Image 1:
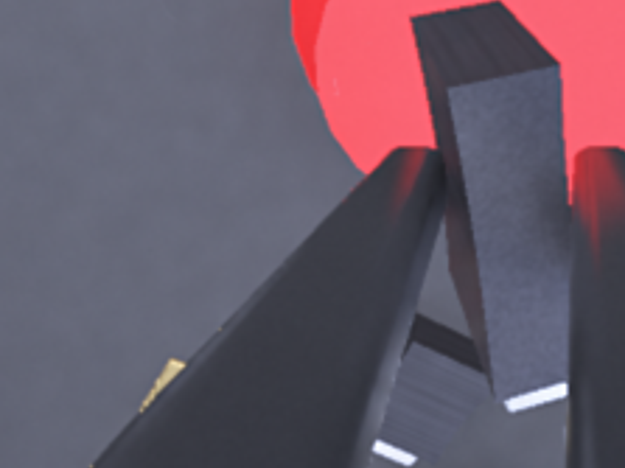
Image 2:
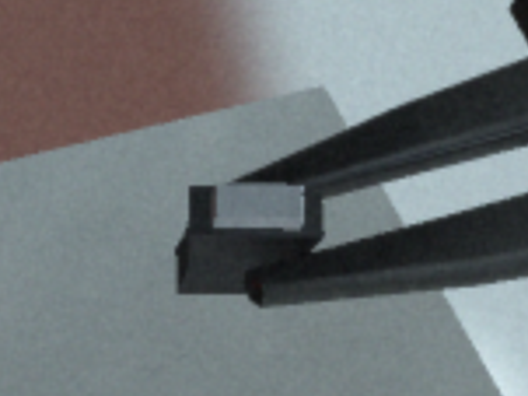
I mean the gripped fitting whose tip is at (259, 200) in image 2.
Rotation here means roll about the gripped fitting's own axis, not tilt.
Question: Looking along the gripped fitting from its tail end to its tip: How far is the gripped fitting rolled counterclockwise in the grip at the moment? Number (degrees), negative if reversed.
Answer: 17

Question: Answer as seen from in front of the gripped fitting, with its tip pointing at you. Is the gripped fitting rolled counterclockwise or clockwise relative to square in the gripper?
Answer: Clockwise

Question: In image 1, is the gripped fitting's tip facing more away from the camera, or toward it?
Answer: Away

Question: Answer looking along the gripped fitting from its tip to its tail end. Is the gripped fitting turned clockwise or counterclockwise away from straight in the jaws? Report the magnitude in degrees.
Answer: Clockwise, 17°

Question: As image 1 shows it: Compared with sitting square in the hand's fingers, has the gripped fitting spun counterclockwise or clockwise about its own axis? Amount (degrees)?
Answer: Counterclockwise, 17°

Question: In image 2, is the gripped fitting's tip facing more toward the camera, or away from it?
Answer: Toward
